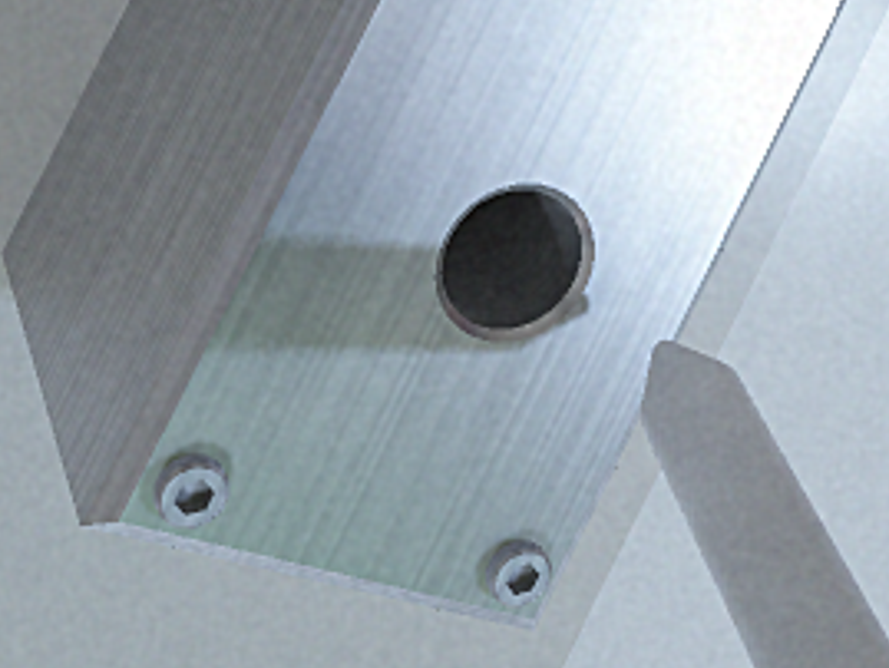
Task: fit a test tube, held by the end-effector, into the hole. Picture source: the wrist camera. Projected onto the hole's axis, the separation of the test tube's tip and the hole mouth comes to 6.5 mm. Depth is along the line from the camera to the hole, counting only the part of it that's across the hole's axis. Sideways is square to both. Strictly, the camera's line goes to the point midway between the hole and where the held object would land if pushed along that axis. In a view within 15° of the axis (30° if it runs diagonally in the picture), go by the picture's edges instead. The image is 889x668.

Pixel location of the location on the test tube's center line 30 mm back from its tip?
(797, 607)

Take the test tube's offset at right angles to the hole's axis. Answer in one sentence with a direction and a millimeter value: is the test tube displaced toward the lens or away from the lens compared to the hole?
It is displaced 11 mm away from the lens.

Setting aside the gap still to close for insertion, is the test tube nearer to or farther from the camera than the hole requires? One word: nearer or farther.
farther

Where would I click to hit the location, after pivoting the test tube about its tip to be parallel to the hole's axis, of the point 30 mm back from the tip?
(858, 534)

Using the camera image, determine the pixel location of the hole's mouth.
(516, 263)

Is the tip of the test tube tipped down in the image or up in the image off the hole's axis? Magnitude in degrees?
up, 12°

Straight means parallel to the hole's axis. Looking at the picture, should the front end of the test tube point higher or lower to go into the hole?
lower

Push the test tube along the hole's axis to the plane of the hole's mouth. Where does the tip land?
(631, 319)

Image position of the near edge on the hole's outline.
(469, 217)

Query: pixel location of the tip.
(664, 350)

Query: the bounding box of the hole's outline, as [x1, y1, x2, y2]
[445, 193, 585, 332]
